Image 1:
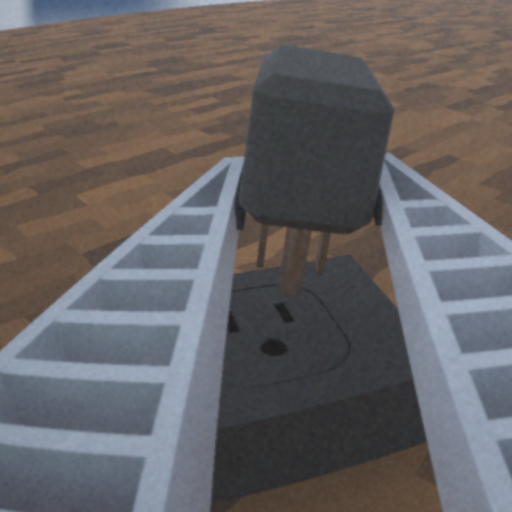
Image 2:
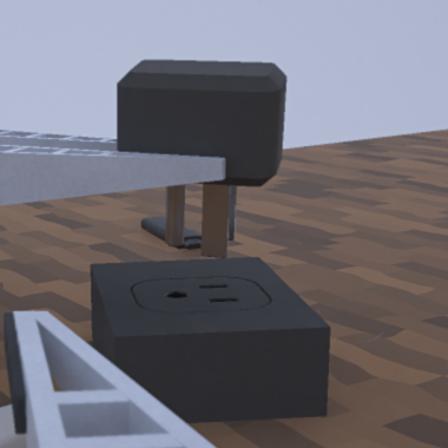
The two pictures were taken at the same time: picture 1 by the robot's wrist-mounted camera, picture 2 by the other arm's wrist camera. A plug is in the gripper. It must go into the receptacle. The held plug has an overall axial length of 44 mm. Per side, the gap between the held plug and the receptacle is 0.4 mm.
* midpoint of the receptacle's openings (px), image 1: (265, 330)
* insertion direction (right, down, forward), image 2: [0.03, 0.96, 0.27]
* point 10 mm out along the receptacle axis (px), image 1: (264, 292)
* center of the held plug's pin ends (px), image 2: (197, 246)
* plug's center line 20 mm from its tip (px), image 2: (199, 168)
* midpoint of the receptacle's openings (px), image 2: (199, 293)

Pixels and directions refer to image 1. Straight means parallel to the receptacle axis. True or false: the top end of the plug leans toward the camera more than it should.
False

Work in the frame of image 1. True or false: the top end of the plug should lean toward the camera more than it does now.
True
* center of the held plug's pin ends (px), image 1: (289, 277)
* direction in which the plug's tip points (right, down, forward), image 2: [0.03, 0.92, 0.38]

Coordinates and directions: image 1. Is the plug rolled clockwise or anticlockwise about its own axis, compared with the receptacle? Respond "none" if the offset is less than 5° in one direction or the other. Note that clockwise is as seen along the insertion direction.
clockwise

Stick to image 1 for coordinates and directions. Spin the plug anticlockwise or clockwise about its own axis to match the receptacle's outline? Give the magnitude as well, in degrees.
anticlockwise, 20°
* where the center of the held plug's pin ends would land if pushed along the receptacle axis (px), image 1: (289, 330)

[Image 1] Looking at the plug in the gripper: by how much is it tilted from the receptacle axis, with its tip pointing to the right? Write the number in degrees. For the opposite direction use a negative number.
-7

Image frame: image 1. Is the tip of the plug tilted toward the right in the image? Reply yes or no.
no
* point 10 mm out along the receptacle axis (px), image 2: (199, 256)
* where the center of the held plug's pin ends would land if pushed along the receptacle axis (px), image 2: (197, 299)

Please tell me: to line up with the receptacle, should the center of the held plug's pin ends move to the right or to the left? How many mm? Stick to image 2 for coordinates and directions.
right, 1 mm
